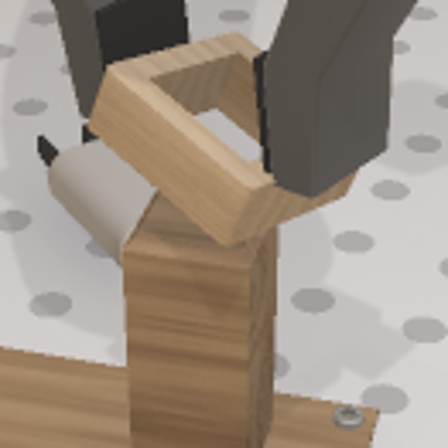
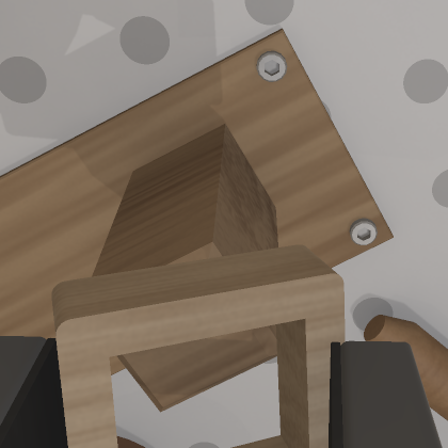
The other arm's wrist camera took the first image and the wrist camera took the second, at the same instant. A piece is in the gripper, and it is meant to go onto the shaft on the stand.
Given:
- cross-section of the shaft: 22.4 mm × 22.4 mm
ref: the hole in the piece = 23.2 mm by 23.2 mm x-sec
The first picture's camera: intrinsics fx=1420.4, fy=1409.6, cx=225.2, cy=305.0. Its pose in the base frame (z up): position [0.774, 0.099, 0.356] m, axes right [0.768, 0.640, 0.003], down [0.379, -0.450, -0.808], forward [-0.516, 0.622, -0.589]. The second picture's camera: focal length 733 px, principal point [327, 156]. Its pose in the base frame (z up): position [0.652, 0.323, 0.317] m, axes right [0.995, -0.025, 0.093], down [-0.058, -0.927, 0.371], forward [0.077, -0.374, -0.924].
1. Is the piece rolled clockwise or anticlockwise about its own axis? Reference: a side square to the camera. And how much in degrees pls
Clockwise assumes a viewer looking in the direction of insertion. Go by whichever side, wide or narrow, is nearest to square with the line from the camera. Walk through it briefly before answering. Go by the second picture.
Across its leading end, its midline runs from [64, 407] to [312, 353]
Square to the camera, that would run from [75, 443] to [305, 320]
So it's rolled about 18° clockwise
Final answer: Clockwise, 18°

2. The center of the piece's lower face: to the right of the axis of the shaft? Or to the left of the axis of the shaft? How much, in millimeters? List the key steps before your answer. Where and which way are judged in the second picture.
Leading end at [195, 378], shaft at [184, 338]
Gap along the axis ≈ 11.3 mm
Pushed straight on, it lands at [201, 329]
Its miss has a component of 15.8 px to the right
Scale that way ≈ 6.79 px/mm
Offset = 15.8 / 6.79 = 2.3 mm
Final answer: Right, 2.3 mm

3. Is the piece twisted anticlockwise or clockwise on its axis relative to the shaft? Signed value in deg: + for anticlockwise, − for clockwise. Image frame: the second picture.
-28

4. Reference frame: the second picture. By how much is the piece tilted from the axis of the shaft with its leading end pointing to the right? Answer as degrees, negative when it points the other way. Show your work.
Leading end at [195, 378]
10 mm back along its center line: [213, 417]
If it were straight, that would be at [189, 432]
The difference has a component of 21.5 px to the right
At about 8.25 px/mm, that's 21.5 / 8.25 = 2.6 mm
Its rear end leans asin(2.6 / 10) = 15° that way, so its leading end points to the left
Final answer: -15

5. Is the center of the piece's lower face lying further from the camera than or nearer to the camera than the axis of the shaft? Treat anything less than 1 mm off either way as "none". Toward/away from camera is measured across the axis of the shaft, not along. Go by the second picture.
Nearer

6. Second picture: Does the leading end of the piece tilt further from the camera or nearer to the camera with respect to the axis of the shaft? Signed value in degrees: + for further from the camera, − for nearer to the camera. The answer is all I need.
12

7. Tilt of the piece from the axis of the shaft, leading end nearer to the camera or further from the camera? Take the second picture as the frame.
Further
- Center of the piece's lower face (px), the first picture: [219, 161]
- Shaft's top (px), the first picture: [202, 215]
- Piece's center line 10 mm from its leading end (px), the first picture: [238, 114]
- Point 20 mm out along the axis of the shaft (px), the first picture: [201, 114]
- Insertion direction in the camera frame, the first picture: [0.00, 0.81, 0.59]
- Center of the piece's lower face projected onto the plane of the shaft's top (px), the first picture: [219, 217]
